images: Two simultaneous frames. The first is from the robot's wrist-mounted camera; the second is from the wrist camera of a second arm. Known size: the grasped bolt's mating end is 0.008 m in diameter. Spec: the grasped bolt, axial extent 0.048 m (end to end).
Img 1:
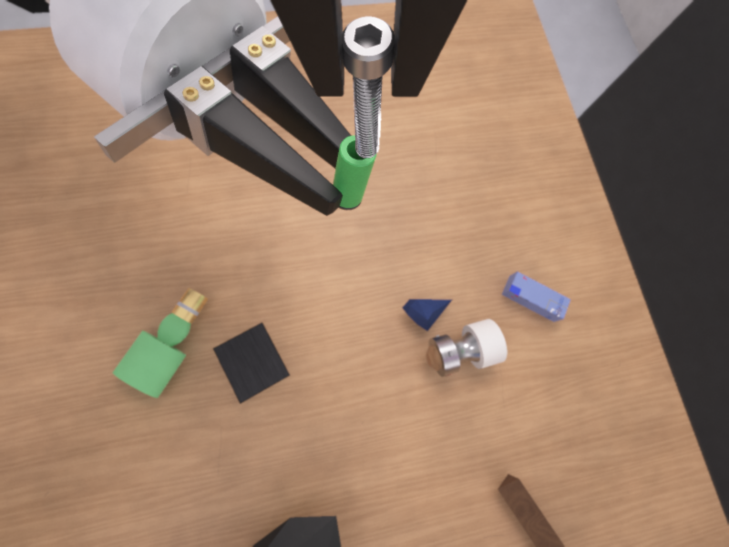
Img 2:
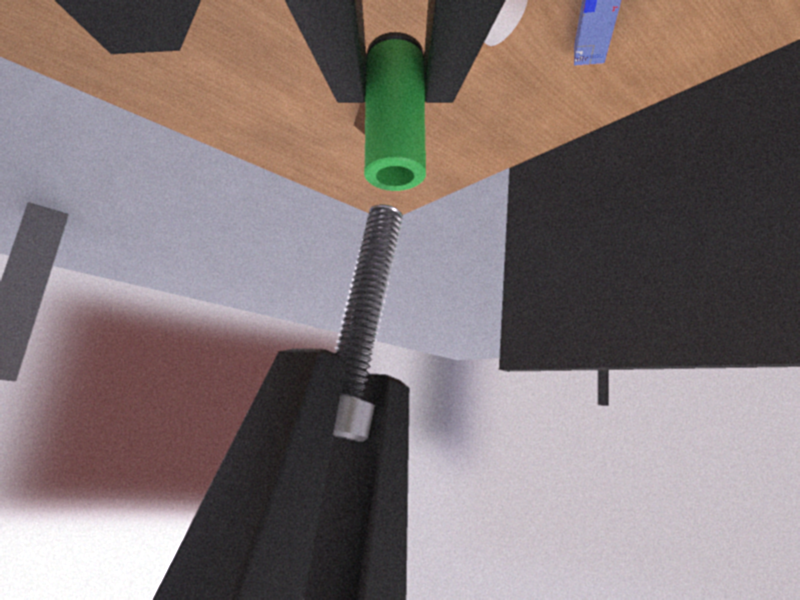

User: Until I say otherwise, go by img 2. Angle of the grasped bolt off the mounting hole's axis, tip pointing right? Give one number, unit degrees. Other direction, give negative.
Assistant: 11
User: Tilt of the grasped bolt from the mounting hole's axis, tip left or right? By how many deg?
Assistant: right, 11 degrees
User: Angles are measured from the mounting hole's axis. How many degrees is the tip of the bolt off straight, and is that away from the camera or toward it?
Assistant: 3°, away from the camera
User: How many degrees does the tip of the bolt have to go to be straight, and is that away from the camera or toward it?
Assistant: 3°, toward the camera
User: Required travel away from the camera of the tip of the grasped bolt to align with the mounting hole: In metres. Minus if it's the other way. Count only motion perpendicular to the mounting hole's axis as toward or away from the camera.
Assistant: -0.0041
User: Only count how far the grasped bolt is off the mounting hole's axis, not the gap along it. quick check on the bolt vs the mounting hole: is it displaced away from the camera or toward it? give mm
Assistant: away from the camera, 4.1 mm
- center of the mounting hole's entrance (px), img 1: [358, 150]
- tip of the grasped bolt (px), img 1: [367, 148]
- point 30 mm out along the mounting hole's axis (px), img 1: [374, 86]
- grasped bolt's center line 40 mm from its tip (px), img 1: [367, 63]
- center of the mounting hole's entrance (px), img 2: [395, 176]
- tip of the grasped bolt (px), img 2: [386, 213]
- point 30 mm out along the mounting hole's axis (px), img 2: [395, 309]
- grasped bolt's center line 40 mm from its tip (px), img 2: [344, 391]
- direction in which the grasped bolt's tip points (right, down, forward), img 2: [0.20, -0.93, 0.33]
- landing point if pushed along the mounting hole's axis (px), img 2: [386, 185]
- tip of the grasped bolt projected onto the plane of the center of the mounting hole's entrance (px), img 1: [363, 160]
